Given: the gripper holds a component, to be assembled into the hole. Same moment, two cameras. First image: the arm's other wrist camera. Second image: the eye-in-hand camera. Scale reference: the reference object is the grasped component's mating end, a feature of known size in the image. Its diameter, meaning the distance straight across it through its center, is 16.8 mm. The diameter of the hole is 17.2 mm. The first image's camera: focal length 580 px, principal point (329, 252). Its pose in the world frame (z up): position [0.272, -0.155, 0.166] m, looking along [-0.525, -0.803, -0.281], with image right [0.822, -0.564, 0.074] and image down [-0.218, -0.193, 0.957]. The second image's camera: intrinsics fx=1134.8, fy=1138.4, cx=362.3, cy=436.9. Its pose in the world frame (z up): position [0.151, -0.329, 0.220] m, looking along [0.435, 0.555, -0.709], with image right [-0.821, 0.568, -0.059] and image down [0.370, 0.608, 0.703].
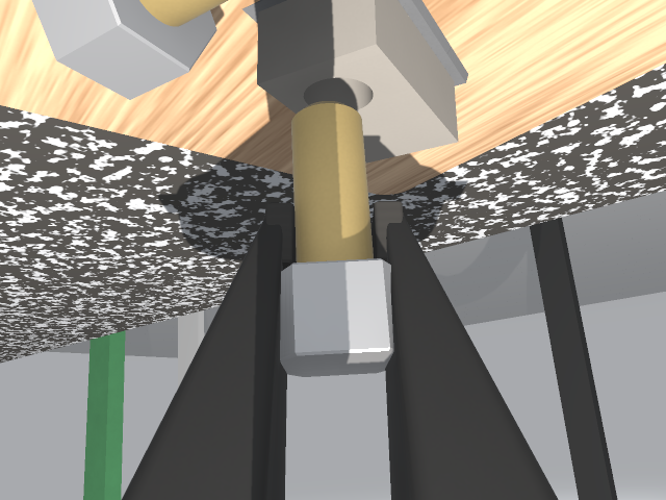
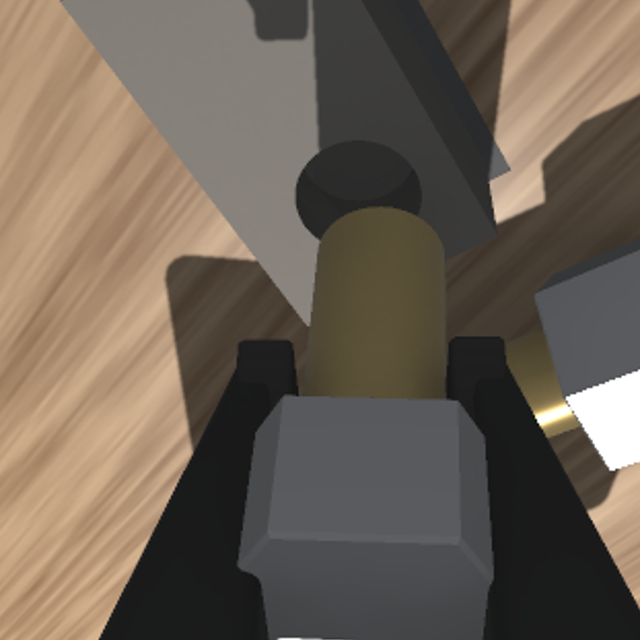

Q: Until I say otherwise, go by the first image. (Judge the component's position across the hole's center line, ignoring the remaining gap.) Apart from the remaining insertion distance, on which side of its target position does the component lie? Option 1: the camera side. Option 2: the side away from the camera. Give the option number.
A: 1
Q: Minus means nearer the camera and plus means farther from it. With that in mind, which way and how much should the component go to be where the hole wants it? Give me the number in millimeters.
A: +3.5 mm
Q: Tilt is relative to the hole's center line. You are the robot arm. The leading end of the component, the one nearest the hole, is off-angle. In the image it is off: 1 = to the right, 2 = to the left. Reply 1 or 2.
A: 2
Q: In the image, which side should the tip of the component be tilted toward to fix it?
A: Right
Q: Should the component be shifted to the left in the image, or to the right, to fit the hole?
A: It should be shifted to the right.
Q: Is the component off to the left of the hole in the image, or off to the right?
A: It's off to the left.
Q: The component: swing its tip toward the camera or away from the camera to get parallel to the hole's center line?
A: toward
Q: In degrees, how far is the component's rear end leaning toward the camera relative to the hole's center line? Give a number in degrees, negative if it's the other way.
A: 5
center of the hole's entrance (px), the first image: (338, 96)
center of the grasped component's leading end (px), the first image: (326, 116)
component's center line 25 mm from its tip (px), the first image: (332, 213)
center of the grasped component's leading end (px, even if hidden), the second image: (381, 249)
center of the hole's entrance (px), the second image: (358, 198)
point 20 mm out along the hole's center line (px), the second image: (358, 284)
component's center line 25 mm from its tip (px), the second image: (375, 384)
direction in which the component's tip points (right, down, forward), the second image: [0.04, -0.74, 0.67]
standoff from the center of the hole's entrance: 7.2 mm
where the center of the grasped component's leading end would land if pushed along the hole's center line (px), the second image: (380, 220)
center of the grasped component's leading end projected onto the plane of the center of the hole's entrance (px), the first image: (325, 89)
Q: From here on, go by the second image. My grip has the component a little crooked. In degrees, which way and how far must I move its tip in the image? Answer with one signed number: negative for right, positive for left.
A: 3°
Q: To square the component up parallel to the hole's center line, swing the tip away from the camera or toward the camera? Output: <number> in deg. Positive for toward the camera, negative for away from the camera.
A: -5
